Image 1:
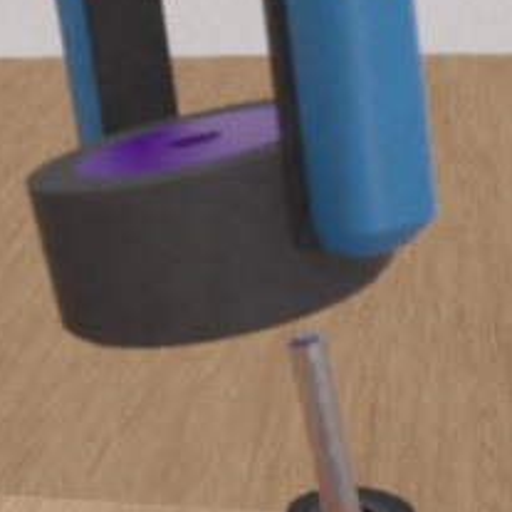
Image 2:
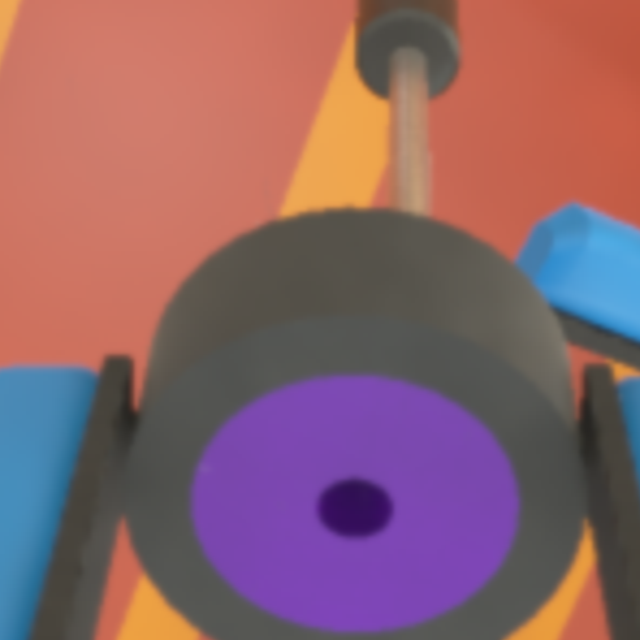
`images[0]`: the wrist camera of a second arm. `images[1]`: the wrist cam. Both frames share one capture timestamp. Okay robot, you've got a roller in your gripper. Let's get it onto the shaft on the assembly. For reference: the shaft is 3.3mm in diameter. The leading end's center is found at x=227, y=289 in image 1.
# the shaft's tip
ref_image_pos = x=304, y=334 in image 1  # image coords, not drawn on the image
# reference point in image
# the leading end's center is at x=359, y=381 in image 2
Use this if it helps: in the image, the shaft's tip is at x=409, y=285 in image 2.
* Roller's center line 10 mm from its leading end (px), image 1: x=202, y=175
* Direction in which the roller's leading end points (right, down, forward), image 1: [0.23, 0.93, 0.27]
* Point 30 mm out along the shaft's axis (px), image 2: x=412, y=589
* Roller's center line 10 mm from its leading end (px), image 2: x=356, y=476
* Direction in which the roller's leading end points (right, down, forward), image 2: [0.01, -0.45, 0.89]
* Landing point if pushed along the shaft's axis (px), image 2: x=360, y=337
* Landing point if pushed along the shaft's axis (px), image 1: x=240, y=345

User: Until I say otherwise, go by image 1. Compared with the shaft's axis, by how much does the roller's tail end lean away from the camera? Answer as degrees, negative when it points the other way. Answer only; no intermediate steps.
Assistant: 0.0

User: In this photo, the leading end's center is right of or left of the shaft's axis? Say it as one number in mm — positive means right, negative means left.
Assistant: -5.6

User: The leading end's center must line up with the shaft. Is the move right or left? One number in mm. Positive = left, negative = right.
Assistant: -5.6

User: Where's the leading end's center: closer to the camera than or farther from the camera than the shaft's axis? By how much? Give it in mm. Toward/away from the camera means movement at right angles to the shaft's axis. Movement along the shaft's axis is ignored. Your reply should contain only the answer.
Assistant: Farther, 0.8 mm

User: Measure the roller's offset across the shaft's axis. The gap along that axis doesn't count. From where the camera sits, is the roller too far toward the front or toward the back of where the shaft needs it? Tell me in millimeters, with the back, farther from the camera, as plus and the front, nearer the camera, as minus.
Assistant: +0.8 mm

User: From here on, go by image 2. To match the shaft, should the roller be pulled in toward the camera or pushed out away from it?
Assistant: Pulled in
